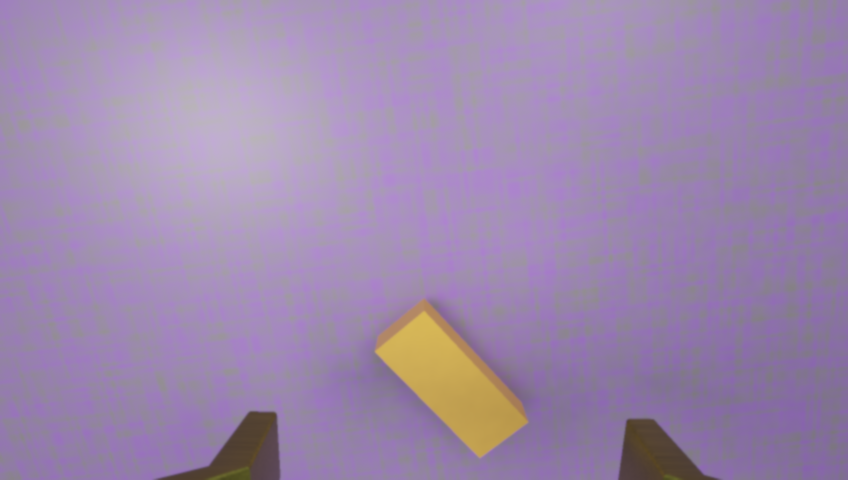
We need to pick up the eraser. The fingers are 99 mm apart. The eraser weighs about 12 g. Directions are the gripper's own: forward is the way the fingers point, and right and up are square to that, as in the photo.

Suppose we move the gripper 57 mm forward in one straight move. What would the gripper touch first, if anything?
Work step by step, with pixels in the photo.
Path of the gripper's tip: (450, 449) to (442, 356)
Height above the table: 43 mm to -14 mm
After 44 mm, a finger hits the table at (573, 400).
Answer: The table
